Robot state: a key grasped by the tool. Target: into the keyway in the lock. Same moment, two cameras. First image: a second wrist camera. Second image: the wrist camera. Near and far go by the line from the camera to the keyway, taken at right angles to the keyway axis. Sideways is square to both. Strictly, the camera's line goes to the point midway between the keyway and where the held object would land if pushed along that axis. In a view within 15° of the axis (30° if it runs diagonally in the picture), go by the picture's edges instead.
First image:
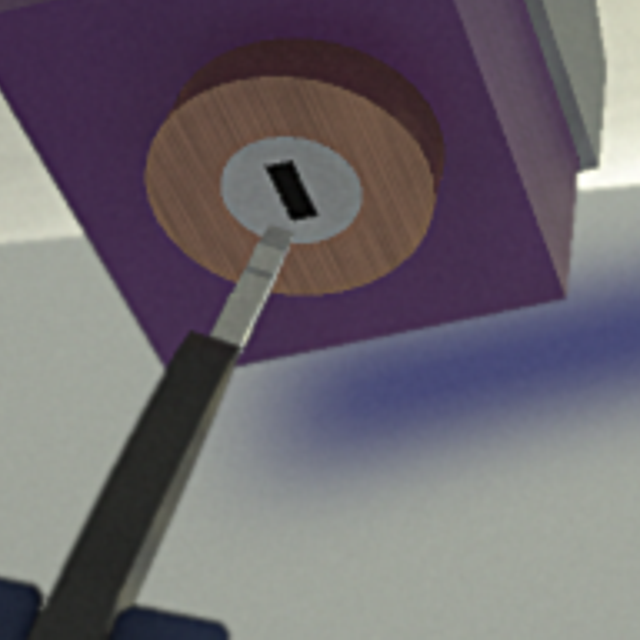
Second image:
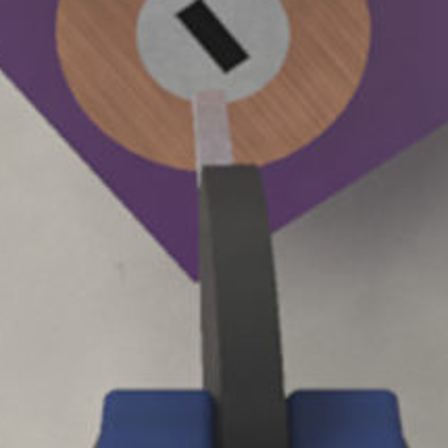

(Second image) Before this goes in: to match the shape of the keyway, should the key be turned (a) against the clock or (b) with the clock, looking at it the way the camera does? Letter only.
a
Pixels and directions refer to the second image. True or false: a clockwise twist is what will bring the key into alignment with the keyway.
False
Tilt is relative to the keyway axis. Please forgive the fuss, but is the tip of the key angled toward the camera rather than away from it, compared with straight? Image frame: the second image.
Yes
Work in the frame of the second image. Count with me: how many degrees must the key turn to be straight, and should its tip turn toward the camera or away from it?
5 degrees, away from the camera.
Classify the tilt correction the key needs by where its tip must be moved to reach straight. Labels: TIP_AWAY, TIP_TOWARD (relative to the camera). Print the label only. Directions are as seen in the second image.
TIP_AWAY
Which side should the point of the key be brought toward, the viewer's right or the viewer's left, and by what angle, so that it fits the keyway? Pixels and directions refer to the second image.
The viewer's right, 4°
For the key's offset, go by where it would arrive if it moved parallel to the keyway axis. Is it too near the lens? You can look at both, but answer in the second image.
No
